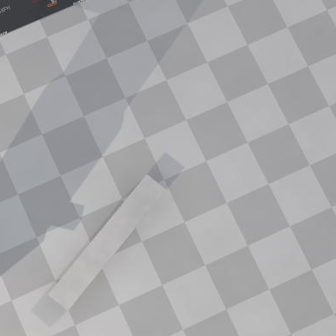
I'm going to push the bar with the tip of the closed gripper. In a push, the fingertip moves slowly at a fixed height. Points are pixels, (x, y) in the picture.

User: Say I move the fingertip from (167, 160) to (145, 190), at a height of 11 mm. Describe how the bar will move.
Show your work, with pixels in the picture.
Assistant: In the picture, it goes mostly down.
The center of mass is at (107, 241).
The push's line passes through the center of mass.
Pushing down, through the center of mass, slides it with almost no turn.
Answer: It slides along with almost no turn.
